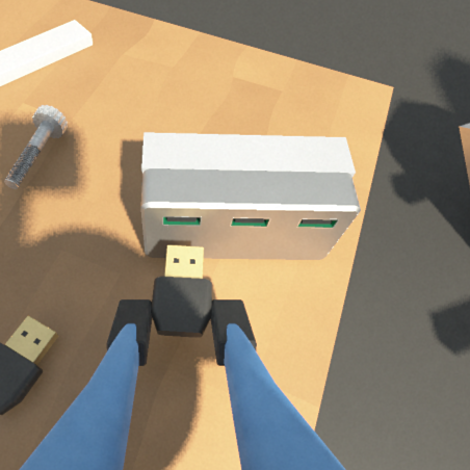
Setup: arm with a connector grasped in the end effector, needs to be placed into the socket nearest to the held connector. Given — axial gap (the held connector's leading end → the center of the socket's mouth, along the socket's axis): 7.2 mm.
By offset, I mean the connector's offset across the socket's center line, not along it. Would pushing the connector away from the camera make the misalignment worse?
Yes

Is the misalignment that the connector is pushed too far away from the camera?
Yes

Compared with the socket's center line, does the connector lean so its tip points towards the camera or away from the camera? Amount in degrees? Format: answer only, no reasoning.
Towards, 1 degree

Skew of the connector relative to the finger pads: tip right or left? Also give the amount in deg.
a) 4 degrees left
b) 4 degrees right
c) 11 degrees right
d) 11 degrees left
b
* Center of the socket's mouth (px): (181, 221)
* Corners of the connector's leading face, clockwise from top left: (167, 244), (203, 246), (203, 253), (167, 251)
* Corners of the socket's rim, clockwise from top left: (163, 216), (201, 217), (199, 225), (163, 224)
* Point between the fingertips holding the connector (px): (181, 309)
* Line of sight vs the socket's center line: 56 degrees
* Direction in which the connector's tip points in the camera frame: [0.07, -0.89, 0.46]
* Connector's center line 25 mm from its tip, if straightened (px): (186, 320)
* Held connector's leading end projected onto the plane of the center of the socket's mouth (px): (185, 230)
